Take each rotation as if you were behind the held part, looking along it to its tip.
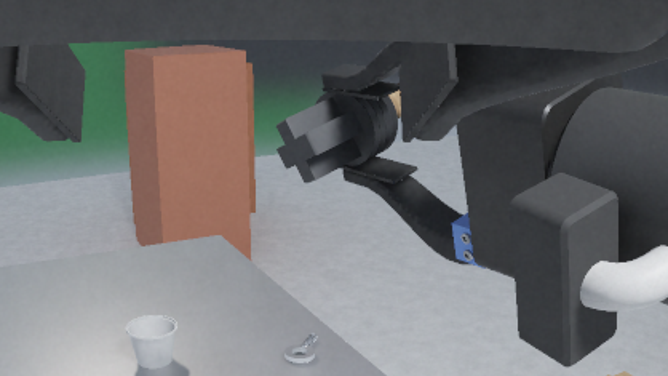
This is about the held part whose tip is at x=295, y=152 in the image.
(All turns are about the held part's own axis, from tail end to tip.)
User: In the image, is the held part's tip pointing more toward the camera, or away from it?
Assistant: toward
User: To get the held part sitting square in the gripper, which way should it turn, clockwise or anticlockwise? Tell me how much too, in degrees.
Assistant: anticlockwise, 25°
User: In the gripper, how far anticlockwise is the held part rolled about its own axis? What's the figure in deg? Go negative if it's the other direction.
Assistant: -25
